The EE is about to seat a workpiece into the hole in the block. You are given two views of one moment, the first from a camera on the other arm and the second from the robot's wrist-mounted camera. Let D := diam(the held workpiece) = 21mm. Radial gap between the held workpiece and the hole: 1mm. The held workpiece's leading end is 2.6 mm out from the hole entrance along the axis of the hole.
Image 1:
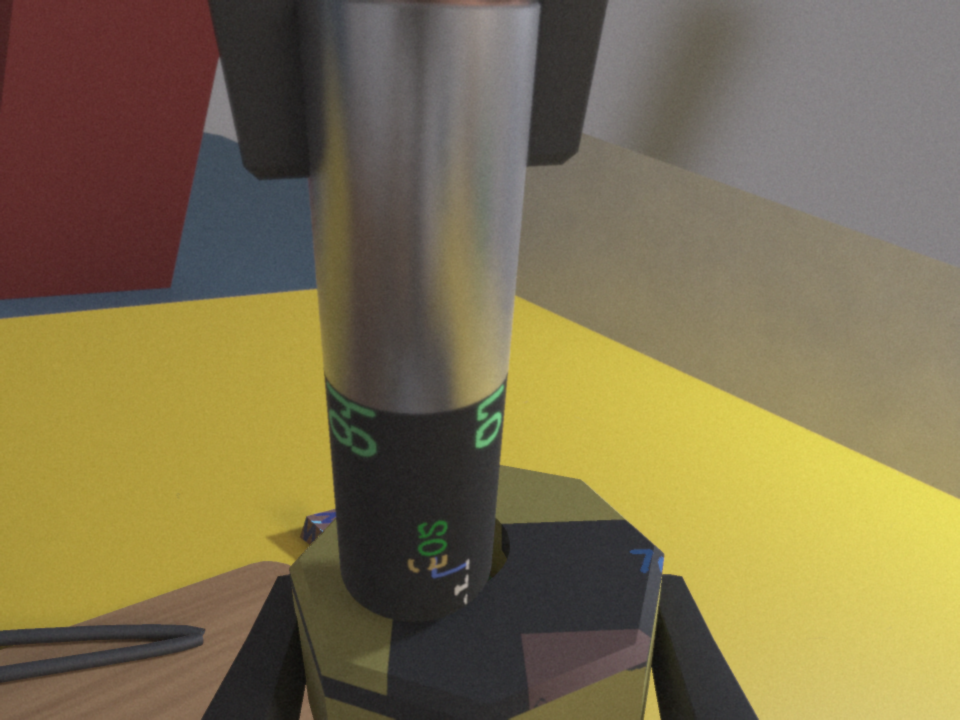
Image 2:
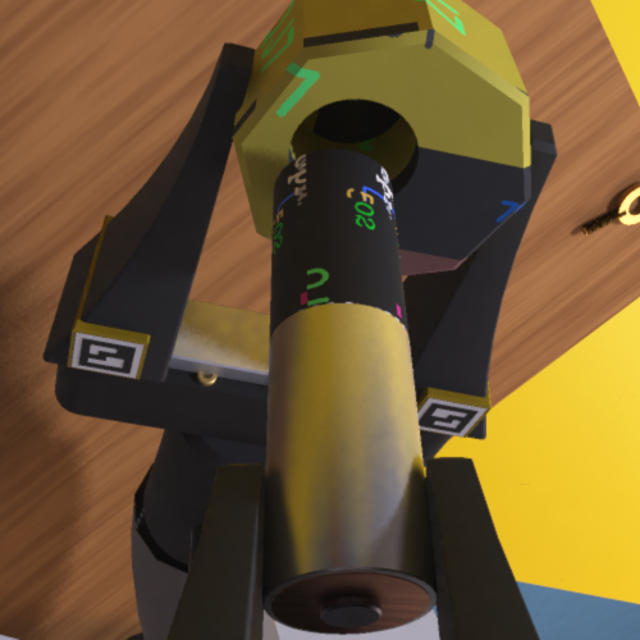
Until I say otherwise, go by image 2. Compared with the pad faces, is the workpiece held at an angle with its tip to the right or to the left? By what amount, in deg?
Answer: 1° left
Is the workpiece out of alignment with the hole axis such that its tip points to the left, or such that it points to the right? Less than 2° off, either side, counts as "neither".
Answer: neither
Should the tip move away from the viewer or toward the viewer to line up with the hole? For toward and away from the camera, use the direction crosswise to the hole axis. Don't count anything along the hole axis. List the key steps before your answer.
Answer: Image 2: tip at (332, 191), hole at (353, 155)
Image 1: tip at (416, 559), hole at (434, 544)
Let g be the gap along the axis, d the offset away from image 2's camera, and s the offset to the right in image 2
s ≈ -4.0 mm
In image 2 it looks 6.1 mm out along the axis: 0.55 g + 0.84 d + 0.02 s = 6.1
In image 1 it looks -1.9 mm out along the axis: 0.79 g - 0.59 d + 0.15 s = -1.9
Solving: g = 2.6 mm, d = 5.7 mm
=> toward
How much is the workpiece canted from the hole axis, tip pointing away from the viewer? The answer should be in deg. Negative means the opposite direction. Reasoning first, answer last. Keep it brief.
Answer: If it were straight, the workpiece would be seen about 35° from end-on
It's seen about 45° from end-on
Its tail end leans 45 - 35 = 10° away from the viewer, so its tip points toward the viewer
=> -10
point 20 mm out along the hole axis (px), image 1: (428, 426)
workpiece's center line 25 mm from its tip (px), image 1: (417, 415)
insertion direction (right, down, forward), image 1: [0.01, 0.92, 0.38]
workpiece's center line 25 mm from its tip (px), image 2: (337, 304)
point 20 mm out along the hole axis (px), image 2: (358, 225)
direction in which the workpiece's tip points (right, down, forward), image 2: [-0.03, -0.69, 0.72]
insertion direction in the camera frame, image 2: [-0.02, -0.57, 0.82]
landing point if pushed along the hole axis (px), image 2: (332, 183)
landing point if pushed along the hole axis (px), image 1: (417, 574)
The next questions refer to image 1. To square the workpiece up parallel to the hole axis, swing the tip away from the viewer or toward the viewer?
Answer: toward
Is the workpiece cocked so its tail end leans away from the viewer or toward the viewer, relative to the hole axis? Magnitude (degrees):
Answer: 9° toward
